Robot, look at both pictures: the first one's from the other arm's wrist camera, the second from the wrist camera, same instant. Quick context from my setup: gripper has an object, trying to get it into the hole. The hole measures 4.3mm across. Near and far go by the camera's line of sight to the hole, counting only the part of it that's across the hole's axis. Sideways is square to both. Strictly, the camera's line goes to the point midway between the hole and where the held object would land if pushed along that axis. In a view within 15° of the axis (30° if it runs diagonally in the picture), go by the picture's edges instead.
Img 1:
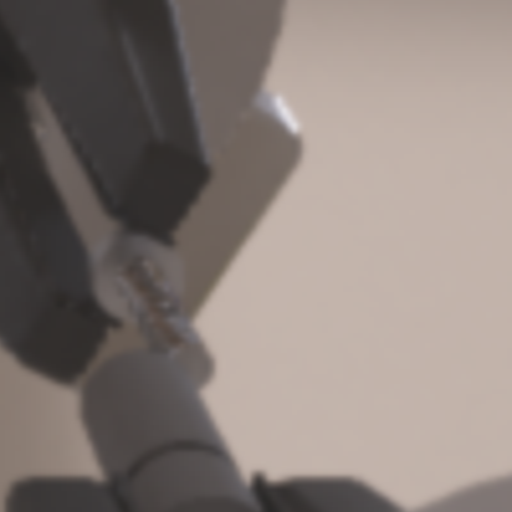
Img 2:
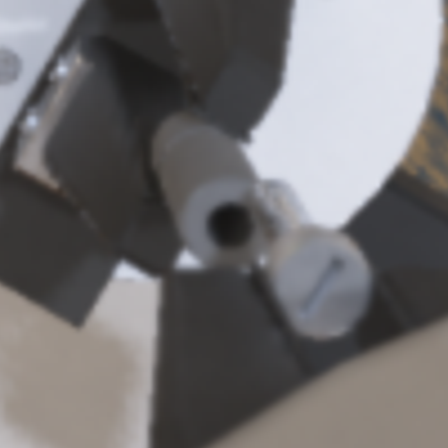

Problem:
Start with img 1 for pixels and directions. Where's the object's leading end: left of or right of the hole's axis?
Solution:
right
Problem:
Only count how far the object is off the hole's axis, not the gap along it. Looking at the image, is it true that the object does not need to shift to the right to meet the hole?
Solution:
Yes
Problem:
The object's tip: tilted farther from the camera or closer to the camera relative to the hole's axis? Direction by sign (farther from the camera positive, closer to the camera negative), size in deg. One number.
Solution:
-3
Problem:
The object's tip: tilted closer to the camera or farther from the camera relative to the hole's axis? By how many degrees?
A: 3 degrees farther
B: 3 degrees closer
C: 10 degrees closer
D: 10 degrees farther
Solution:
B
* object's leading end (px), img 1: (189, 370)
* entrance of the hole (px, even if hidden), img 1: (136, 401)
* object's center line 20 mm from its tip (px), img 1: (140, 280)
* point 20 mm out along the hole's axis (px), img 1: (88, 296)
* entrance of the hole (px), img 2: (230, 226)
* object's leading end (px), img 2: (273, 200)
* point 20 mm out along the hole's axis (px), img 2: (270, 310)
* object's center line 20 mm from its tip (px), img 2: (313, 273)
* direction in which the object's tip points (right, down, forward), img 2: [0.04, -0.09, 0.99]
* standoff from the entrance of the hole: 2.9 mm
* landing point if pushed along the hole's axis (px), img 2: (267, 189)
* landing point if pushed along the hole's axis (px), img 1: (198, 386)
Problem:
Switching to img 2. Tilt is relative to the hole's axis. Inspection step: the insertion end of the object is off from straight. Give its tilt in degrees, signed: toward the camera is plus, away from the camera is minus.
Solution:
-3°
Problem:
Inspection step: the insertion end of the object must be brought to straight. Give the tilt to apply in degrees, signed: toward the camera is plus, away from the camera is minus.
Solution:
3°
